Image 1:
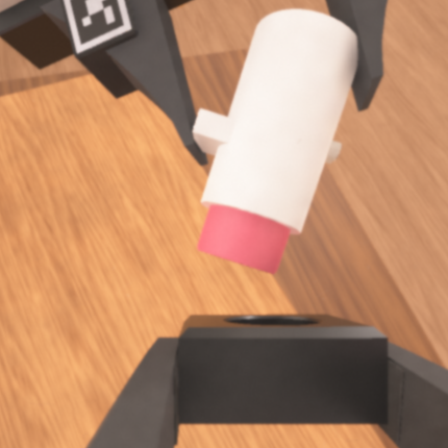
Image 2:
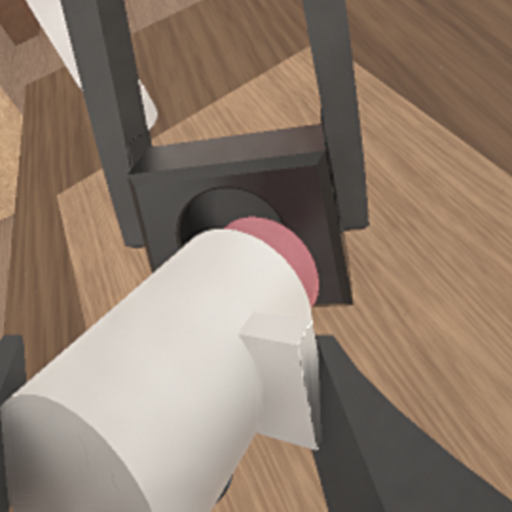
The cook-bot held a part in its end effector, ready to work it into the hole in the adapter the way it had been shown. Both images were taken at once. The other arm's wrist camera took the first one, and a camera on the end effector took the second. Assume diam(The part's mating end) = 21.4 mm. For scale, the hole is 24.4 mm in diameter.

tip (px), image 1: (235,262)
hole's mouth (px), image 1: (271,320)
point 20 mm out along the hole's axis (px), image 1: (271,243)
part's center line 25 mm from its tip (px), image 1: (266,167)
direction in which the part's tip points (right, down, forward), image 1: [-0.30, 0.95, 0.08]
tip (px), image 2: (266,267)
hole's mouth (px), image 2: (231,239)
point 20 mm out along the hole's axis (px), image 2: (216,292)
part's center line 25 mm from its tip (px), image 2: (203,343)
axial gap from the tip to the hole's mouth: 15 mm
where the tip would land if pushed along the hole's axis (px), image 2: (272,229)
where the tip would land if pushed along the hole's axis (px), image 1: (235,320)
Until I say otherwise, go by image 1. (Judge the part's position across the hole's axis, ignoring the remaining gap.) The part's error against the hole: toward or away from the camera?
Toward
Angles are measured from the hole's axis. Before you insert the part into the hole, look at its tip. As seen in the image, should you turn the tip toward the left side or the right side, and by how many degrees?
The right side, 18 degrees
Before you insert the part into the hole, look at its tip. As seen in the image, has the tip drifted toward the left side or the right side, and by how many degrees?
The left side, 18 degrees
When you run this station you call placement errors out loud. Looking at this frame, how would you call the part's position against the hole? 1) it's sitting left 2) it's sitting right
1
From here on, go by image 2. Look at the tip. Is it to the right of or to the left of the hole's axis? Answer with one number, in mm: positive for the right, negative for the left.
8
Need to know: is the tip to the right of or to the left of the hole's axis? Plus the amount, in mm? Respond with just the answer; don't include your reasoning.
8 mm right
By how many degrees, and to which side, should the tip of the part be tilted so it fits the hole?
18° to the left
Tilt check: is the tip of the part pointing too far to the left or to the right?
right
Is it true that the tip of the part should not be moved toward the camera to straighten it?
Yes
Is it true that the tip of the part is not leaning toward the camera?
No
